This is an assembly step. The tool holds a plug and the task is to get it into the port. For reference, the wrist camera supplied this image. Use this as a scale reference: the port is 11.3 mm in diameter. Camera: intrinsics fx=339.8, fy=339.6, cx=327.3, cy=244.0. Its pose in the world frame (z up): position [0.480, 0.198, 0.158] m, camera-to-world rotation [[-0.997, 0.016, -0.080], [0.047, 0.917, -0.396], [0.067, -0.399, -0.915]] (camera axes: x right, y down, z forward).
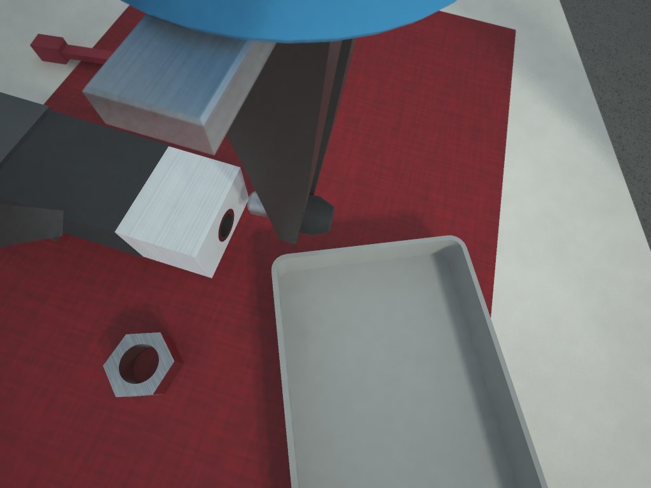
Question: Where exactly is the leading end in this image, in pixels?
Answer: [250, 201]

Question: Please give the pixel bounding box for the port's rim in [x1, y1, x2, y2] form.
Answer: [220, 213, 231, 237]

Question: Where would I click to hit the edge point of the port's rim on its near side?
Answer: [221, 224]

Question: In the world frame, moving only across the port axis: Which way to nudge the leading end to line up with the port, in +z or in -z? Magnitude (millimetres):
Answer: -z, 6.5 mm

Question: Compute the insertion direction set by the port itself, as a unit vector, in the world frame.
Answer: [0.94, -0.33, 0.00]

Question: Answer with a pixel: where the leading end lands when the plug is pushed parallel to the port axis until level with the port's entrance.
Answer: [234, 196]

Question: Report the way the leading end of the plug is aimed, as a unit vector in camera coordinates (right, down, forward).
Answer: [-0.97, -0.22, 0.09]

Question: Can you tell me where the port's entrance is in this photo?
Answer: [226, 225]

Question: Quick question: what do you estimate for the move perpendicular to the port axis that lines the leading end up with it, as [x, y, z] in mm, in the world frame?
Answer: [4.0, 11.2, -6.5]

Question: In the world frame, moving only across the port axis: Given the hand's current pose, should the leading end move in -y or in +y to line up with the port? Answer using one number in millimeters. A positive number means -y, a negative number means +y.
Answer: -11.2

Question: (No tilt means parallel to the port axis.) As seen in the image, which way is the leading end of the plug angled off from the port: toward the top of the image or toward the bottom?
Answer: bottom

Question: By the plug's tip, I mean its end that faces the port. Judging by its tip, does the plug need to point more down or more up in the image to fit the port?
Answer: up

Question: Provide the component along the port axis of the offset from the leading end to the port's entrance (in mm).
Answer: 7.9 mm

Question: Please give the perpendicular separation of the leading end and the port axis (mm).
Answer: 13.5 mm
